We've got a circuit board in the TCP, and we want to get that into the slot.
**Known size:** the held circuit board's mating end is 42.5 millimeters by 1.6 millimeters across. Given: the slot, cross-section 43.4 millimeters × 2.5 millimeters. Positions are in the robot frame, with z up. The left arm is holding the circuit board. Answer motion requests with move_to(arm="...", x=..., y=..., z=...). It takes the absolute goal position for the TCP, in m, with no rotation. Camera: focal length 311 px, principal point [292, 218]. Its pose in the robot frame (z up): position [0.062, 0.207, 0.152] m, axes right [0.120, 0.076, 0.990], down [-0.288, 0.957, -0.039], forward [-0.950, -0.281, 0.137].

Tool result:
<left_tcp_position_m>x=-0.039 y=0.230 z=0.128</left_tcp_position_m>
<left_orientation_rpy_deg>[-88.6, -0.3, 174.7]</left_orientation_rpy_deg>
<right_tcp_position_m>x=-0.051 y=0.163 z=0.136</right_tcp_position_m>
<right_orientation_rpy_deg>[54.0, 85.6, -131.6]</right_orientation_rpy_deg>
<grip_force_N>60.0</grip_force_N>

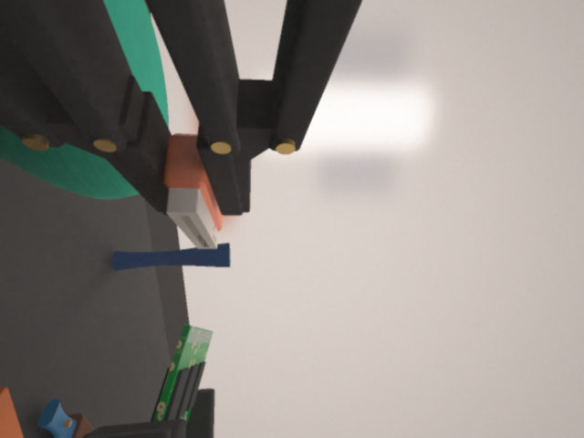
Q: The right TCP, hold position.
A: move_to(arm="right", x=-0.051, y=0.163, z=0.136)
